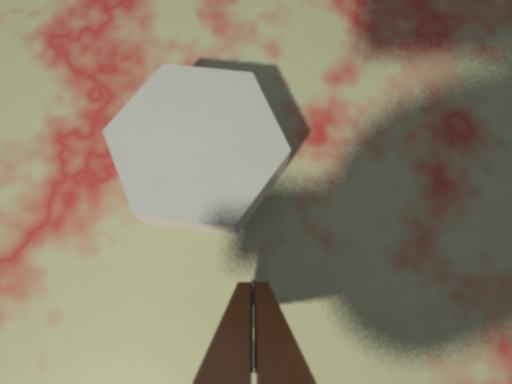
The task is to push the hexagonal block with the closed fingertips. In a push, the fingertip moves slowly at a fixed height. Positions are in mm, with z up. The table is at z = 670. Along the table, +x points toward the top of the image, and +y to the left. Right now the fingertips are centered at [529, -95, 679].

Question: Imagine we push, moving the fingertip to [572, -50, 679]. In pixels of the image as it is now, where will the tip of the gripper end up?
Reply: [127, 175]

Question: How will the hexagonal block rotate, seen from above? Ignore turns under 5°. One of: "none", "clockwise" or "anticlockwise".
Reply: clockwise

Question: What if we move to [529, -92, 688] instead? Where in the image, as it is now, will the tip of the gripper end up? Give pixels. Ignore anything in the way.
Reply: [243, 300]

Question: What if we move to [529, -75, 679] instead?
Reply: [194, 299]
